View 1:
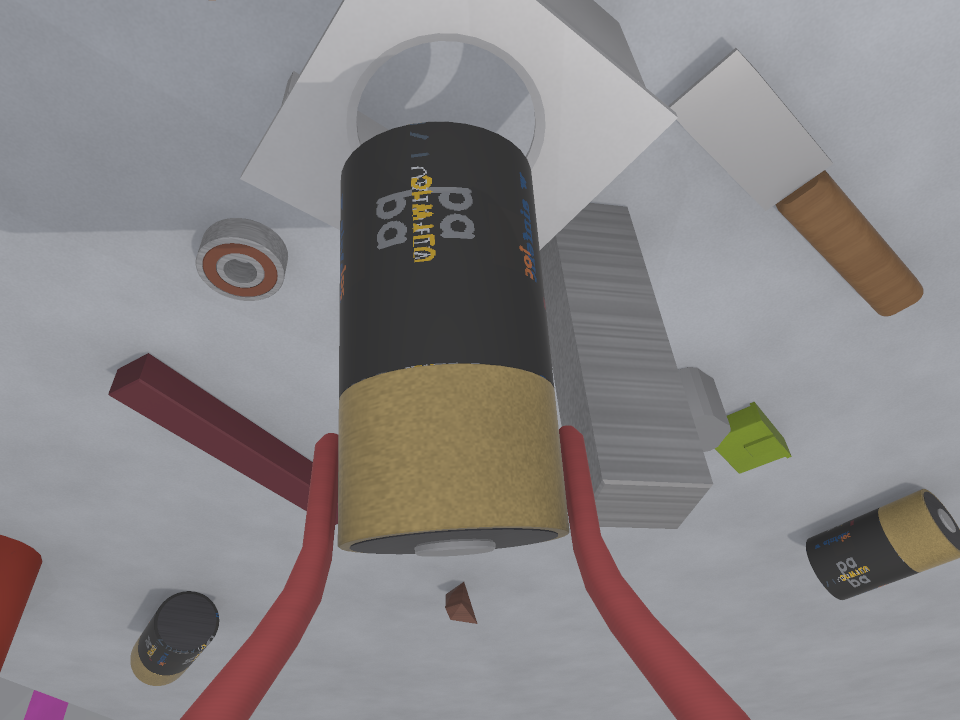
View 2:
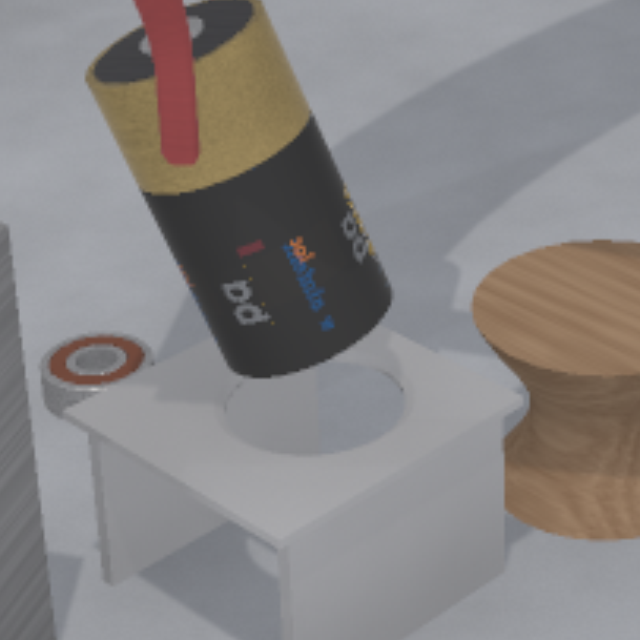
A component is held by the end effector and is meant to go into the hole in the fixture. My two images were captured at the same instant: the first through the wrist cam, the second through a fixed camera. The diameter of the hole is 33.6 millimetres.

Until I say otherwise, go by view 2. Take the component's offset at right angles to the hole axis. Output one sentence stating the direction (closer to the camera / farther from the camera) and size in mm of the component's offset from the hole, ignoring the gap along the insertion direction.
The component is 2 mm farther from the camera.
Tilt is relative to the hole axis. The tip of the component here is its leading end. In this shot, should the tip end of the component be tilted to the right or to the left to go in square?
It should be tilted to the left.
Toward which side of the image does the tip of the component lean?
Right
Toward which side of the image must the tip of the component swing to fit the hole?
Left
